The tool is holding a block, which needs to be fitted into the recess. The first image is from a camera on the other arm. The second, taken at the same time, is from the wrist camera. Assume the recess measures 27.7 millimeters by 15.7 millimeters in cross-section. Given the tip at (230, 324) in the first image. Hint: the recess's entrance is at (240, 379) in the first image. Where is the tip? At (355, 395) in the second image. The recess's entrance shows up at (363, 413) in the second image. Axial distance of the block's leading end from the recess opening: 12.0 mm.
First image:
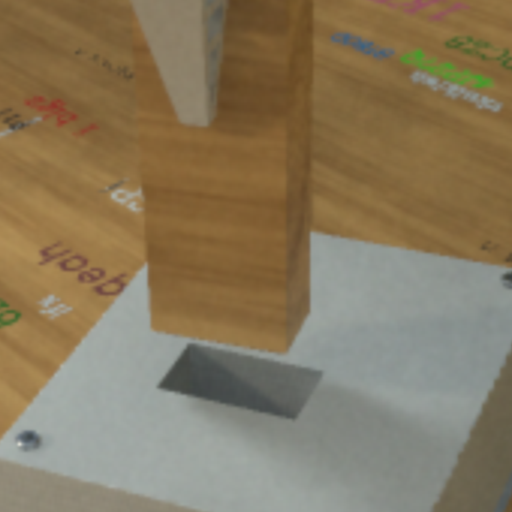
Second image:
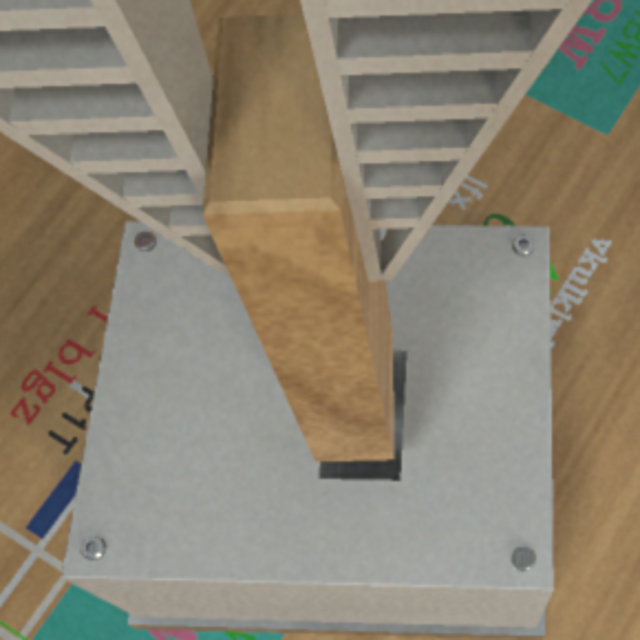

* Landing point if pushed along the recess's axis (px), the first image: (232, 377)
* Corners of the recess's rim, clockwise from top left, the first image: (189, 342), (325, 371), (295, 420), (155, 388)
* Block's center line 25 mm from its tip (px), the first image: (227, 205)
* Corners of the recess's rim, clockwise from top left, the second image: (329, 349), (407, 350), (400, 480), (318, 478)
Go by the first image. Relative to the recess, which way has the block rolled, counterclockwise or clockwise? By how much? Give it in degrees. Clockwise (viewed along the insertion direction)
3° counterclockwise
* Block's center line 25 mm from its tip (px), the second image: (337, 329)
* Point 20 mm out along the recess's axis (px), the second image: (351, 367)
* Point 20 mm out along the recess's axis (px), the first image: (238, 290)
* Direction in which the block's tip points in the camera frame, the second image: [0.02, 0.34, 0.94]
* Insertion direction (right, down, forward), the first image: [0.08, 0.78, 0.62]
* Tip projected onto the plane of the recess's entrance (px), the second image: (362, 421)
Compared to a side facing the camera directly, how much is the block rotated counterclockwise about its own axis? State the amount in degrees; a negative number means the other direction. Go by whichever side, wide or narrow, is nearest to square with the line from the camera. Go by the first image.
-20
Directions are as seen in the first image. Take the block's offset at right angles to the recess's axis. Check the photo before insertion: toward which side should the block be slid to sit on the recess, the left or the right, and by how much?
The right, 1.6 mm
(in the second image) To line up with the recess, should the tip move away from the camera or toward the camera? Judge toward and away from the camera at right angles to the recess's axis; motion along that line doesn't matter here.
Away
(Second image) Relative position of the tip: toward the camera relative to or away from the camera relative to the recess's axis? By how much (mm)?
1.6 mm toward
